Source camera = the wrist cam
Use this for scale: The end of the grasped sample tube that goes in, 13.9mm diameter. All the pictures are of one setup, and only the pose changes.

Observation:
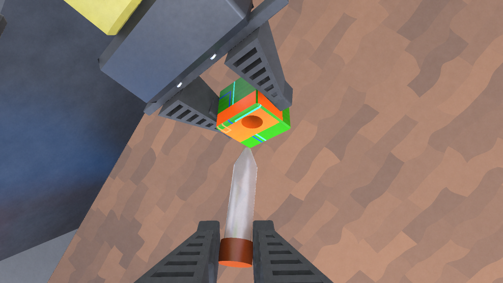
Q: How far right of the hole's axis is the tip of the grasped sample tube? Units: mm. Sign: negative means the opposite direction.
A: -2.5
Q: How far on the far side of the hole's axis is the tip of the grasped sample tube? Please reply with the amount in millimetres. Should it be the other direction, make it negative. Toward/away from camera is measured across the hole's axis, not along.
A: -5.4
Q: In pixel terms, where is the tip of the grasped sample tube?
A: (247, 148)
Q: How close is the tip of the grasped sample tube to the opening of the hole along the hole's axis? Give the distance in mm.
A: 24.8 mm

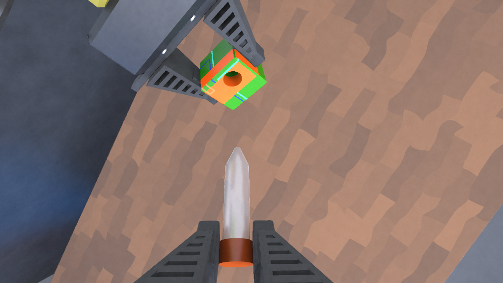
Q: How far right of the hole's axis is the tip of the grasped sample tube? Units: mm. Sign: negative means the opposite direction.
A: -4.1
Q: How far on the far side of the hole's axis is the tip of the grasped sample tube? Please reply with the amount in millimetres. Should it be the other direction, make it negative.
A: -1.8
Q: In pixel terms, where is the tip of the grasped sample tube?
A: (237, 148)
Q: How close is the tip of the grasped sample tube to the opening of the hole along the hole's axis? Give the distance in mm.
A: 68.3 mm

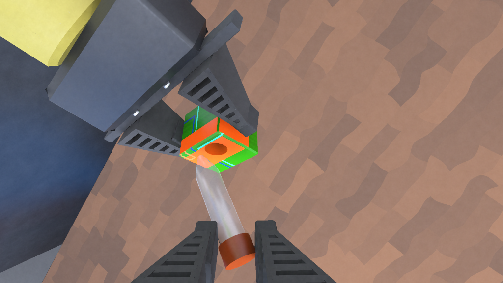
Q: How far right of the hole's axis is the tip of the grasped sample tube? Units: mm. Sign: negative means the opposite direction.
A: -9.3
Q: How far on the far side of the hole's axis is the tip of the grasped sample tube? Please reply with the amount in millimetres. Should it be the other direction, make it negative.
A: -3.3
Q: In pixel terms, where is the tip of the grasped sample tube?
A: (200, 156)
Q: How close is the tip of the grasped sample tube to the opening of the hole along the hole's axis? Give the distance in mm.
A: 8.1 mm

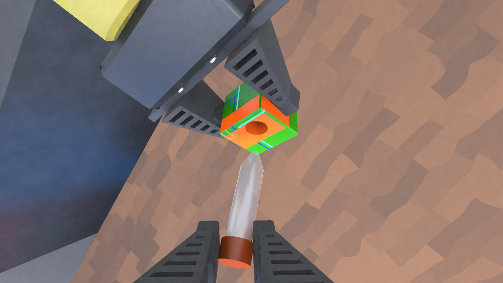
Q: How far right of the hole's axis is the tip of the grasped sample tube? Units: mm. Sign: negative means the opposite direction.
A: 0.2
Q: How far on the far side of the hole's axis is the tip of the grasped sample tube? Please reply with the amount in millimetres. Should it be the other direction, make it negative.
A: 2.3
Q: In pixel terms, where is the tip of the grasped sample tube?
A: (255, 151)
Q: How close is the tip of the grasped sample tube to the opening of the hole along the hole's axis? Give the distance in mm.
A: 16.4 mm

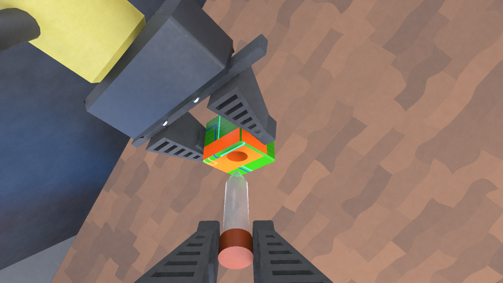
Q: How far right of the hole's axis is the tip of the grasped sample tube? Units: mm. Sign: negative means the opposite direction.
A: 0.0
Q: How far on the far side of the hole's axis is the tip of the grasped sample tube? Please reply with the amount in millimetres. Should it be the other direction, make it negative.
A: 0.0
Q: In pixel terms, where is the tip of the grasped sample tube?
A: (236, 172)
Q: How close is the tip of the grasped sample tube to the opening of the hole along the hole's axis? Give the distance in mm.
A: 12.5 mm
